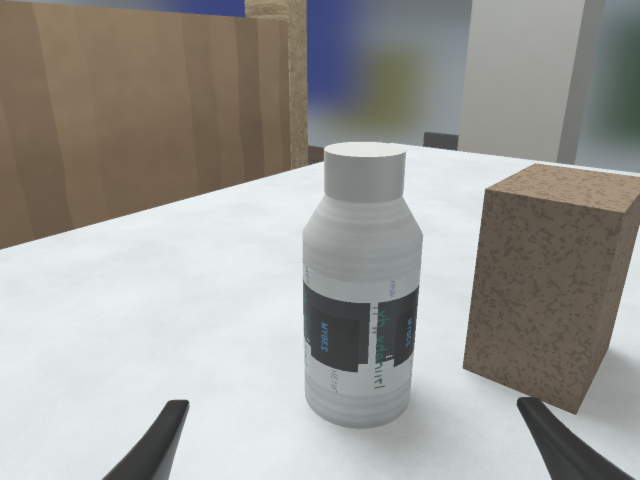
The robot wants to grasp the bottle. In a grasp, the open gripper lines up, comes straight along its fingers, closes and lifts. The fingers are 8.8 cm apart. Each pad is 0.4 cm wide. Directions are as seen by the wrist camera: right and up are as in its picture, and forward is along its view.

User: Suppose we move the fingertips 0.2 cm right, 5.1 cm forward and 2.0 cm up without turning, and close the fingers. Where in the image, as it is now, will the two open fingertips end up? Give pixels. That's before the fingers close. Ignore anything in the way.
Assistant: (231, 304) and (467, 303)

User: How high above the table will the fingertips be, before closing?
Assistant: 4.5 cm

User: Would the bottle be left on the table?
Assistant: No.

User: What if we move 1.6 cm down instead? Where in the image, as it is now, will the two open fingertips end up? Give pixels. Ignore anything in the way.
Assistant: (189, 463) and (516, 460)

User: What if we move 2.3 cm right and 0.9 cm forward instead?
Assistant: (276, 393) and (582, 391)
